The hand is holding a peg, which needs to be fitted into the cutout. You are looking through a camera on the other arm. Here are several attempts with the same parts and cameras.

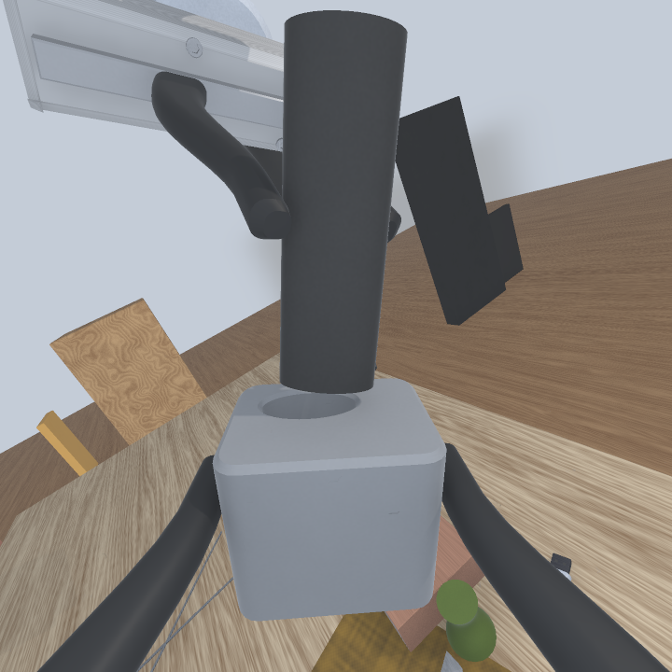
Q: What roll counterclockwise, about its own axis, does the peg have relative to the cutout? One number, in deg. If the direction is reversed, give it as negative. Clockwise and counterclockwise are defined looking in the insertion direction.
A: -3

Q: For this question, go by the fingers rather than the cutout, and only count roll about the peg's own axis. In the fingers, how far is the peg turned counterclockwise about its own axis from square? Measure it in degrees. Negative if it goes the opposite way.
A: -28

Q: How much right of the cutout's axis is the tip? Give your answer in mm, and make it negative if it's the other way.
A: +4.7

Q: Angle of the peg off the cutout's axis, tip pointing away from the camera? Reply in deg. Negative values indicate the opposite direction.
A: -3

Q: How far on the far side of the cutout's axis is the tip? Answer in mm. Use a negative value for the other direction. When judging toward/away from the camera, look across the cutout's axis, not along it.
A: -0.4

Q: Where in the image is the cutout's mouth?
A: [309, 402]

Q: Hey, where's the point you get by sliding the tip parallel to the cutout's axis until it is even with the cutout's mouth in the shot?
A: [327, 402]

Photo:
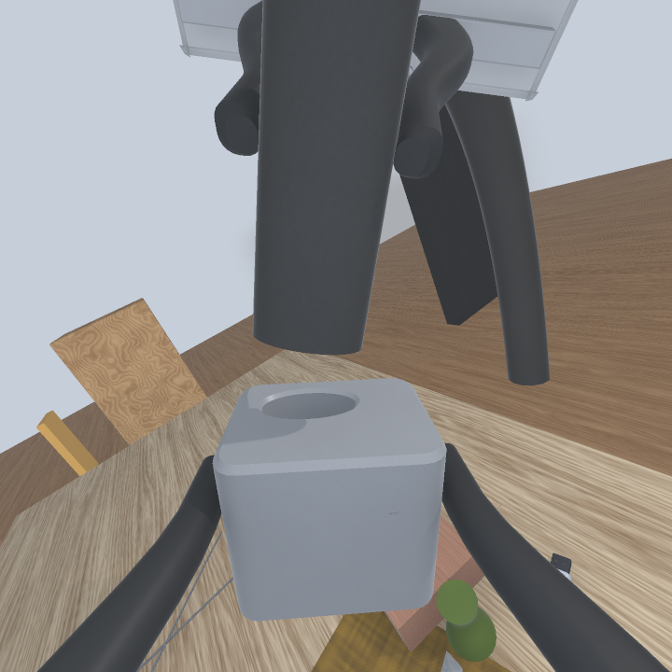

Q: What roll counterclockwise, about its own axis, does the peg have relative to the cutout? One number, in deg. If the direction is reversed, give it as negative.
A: -7

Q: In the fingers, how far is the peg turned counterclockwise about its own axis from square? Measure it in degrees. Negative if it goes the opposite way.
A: 0

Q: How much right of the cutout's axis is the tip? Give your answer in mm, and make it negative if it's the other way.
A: +0.5

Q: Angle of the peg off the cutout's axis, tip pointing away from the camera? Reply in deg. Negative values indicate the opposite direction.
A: +5

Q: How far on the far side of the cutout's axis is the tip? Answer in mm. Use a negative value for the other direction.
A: -8.2

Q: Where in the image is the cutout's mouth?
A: [309, 402]

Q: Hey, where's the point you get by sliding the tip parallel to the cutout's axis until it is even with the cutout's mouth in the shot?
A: [312, 420]

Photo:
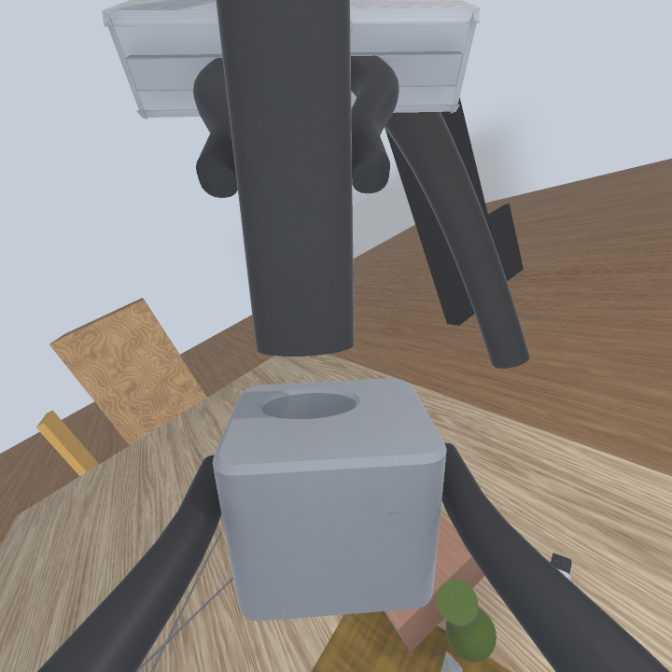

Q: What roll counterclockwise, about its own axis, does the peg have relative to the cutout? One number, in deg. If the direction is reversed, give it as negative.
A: 0

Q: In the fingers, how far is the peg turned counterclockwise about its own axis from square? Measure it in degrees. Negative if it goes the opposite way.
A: 0

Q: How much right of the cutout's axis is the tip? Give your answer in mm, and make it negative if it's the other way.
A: 0.0

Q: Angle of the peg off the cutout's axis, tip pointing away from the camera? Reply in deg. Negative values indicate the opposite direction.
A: 0

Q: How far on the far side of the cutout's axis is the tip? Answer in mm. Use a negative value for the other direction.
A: 0.0

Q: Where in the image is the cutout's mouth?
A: [309, 402]

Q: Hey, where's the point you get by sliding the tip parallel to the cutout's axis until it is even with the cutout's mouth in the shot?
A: [309, 402]

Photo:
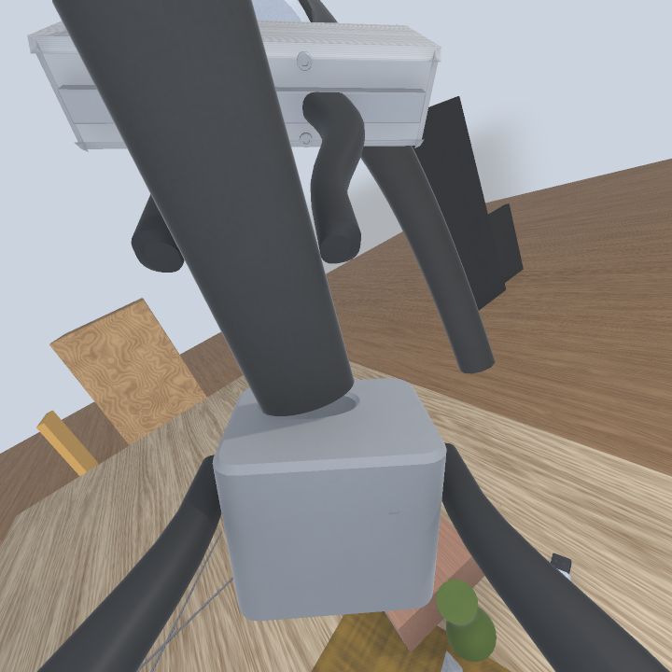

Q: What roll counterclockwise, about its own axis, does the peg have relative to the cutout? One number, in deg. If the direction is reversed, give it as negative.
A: +5

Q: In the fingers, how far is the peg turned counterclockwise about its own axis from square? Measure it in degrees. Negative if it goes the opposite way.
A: +2

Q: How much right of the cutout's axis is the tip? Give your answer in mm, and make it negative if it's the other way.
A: -0.3

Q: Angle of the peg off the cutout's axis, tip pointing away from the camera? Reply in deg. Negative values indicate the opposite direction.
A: +14

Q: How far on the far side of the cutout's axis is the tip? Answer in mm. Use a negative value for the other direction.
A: -3.2

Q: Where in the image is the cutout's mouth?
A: [309, 402]

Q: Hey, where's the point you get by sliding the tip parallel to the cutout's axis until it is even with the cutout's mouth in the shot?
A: [308, 409]
